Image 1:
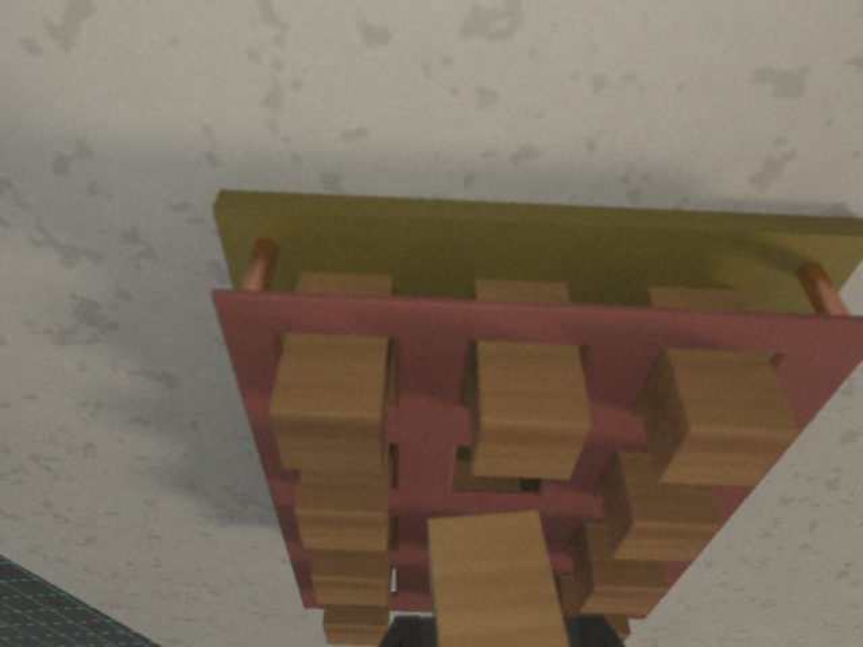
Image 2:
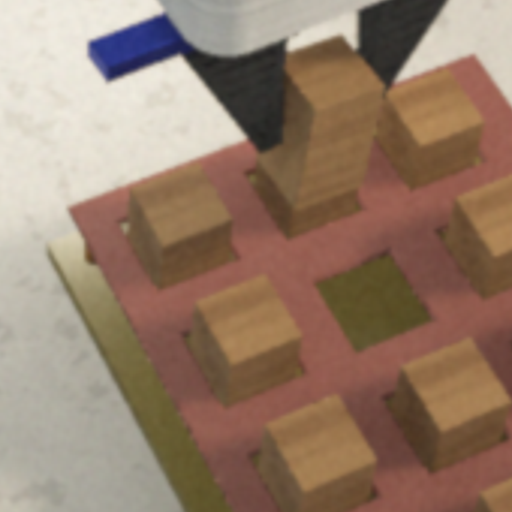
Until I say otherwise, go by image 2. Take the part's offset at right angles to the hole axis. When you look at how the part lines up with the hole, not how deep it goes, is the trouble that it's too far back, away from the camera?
Yes
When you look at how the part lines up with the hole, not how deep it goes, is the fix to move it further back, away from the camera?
No
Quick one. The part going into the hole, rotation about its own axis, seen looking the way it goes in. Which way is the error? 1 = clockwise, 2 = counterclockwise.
2
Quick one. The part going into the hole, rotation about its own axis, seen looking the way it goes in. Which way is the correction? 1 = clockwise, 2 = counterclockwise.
1
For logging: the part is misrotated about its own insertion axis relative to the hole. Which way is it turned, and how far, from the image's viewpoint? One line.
counterclockwise 2 degrees
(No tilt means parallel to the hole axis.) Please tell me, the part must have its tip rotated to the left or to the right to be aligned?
To the right.
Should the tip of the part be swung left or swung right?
It should be swung right.
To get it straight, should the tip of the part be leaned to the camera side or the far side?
Lean it 7° to the far side.
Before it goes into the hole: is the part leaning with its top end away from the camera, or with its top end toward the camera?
away
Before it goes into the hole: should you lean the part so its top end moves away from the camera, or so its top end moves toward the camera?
toward
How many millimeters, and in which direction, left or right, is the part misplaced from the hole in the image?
21 mm, left
